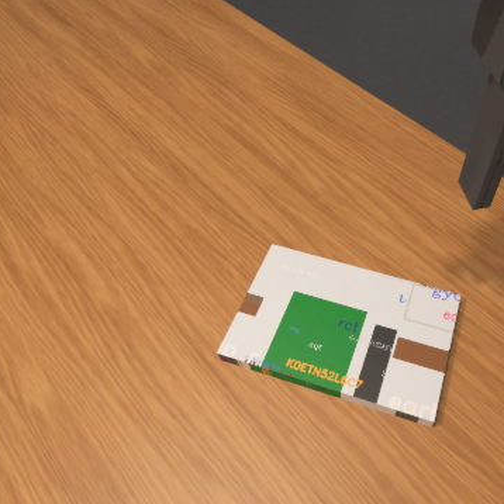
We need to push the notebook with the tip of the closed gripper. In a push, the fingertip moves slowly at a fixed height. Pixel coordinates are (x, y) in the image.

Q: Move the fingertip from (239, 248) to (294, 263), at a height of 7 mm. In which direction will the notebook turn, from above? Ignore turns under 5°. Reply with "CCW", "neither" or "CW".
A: CW
